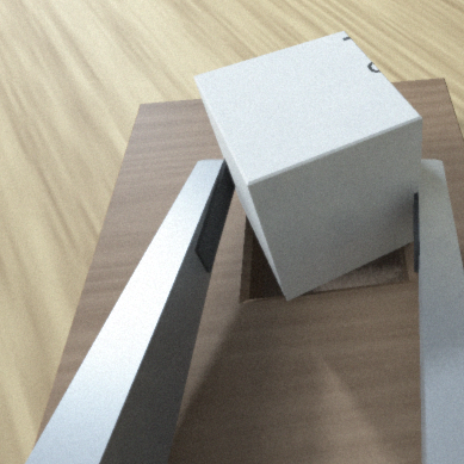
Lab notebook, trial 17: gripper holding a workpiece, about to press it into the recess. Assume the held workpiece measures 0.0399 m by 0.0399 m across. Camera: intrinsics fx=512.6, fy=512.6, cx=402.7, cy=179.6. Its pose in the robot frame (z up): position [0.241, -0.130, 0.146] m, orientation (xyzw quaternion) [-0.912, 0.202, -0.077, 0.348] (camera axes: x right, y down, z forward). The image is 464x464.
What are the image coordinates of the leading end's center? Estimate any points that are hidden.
(325, 219)
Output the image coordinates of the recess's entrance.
(326, 221)
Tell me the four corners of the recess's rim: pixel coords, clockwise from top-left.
(255, 175), (390, 162), (409, 276), (247, 296)
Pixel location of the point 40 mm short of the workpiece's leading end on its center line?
(307, 117)
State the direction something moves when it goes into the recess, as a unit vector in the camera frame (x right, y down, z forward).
[0.00, 0.67, 0.75]
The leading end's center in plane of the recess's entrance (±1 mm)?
Yes
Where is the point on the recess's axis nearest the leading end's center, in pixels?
(325, 220)
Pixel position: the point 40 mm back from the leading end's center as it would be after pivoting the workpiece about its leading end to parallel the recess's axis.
(307, 117)
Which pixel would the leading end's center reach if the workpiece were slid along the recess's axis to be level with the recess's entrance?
(326, 220)
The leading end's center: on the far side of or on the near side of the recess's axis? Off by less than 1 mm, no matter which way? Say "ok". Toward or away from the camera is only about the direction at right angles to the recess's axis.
ok
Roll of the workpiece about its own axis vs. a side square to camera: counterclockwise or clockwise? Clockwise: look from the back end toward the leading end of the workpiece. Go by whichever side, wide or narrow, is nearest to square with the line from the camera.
Counterclockwise
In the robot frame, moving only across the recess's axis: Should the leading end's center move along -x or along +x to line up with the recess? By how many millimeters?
-x, 0.2 mm
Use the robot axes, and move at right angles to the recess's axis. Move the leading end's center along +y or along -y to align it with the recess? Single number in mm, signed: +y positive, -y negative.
-0.6
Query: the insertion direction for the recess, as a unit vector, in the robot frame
[0.00, 0.00, -1.00]
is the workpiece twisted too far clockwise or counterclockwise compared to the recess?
counterclockwise
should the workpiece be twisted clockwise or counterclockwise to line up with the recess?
clockwise
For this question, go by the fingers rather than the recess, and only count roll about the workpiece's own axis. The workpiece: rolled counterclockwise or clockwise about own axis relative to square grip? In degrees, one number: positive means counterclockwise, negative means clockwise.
30
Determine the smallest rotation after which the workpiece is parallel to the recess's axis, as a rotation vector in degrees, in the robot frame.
[0, 0, 0]
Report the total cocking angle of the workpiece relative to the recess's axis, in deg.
0°
